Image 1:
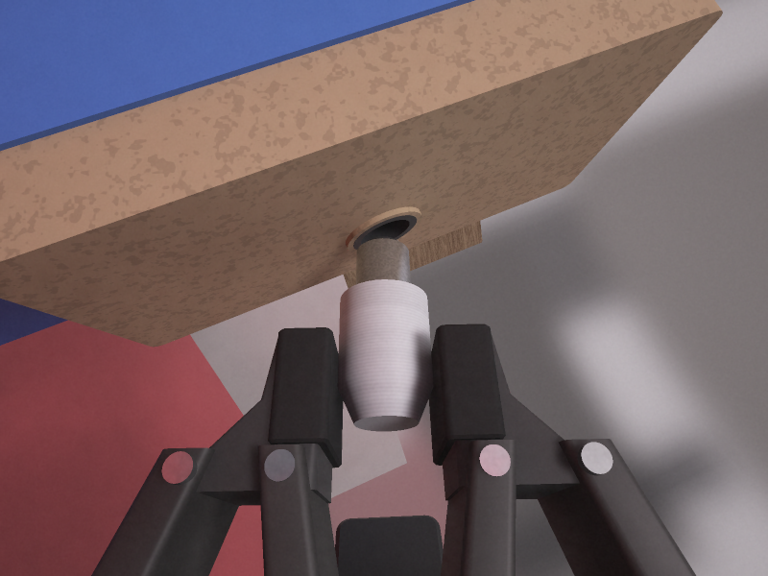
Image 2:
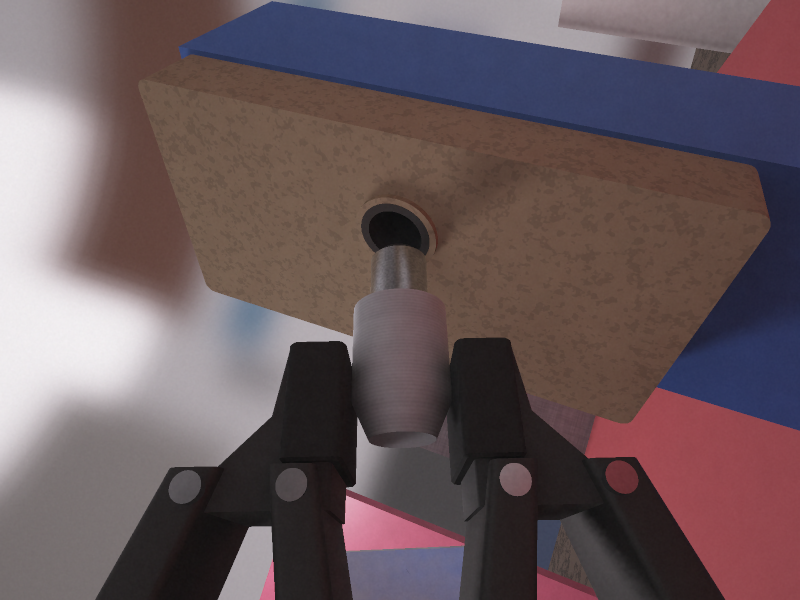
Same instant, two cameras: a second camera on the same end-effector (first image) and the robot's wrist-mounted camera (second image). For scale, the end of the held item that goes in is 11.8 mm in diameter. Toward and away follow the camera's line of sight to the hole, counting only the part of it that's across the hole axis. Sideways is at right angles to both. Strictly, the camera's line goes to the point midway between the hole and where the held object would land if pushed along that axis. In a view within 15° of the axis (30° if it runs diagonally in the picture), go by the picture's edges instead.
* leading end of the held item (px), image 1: [382, 247]
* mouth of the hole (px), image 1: [385, 233]
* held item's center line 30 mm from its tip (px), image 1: [385, 374]
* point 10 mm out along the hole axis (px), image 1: [402, 271]
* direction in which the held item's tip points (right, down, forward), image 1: [-0.02, -0.87, 0.49]
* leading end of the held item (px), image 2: [398, 254]
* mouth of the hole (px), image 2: [394, 235]
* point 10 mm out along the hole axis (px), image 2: [377, 263]
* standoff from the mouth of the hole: 3.5 mm
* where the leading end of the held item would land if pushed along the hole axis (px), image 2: [404, 245]
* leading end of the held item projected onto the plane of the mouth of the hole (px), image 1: [376, 233]

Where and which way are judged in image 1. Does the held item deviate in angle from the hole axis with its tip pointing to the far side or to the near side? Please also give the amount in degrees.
far side, 19.6°

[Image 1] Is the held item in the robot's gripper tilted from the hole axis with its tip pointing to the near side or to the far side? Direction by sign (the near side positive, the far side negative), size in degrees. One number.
-19.6

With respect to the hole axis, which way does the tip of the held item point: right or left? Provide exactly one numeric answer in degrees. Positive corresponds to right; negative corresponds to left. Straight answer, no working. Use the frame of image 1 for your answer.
18.6

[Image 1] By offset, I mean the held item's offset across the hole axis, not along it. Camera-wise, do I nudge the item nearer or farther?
farther

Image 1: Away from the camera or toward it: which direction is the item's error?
Toward the camera.

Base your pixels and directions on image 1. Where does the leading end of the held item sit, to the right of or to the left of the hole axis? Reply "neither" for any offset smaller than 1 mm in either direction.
left

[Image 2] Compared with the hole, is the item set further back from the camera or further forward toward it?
Further back
